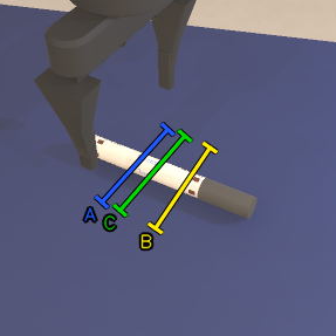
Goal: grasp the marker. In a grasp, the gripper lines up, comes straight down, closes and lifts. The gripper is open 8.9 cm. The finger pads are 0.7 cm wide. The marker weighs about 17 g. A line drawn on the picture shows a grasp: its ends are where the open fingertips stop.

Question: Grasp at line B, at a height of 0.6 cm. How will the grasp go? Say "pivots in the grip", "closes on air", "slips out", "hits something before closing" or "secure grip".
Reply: secure grip
